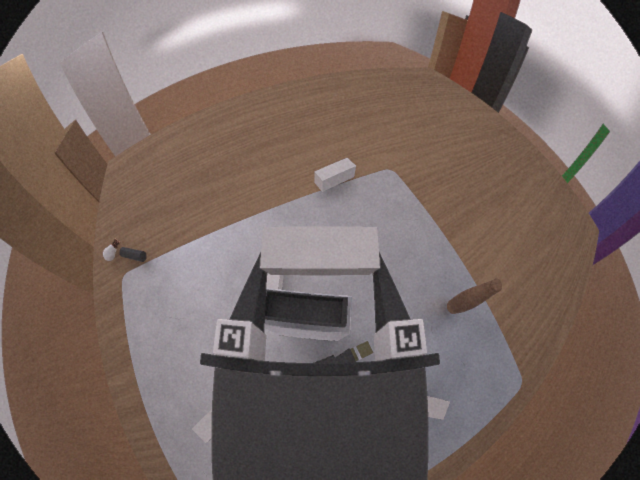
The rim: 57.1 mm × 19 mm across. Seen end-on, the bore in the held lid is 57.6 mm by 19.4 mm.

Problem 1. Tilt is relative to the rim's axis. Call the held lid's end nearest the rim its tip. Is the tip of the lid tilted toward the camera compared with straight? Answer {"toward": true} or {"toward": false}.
{"toward": false}
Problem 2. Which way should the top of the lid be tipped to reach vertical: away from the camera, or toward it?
away
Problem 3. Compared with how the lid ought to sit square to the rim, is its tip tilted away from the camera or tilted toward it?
Away from the camera
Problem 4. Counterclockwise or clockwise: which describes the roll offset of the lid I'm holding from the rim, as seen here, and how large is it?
Counterclockwise, 5°.
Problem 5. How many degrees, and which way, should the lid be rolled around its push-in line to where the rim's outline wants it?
5° clockwise.
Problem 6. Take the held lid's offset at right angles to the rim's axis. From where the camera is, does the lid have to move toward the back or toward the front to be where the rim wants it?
front
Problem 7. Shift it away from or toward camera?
Toward
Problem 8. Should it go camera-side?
Yes.
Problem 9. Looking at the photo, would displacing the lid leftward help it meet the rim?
Yes
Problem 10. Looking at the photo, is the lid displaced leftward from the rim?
No
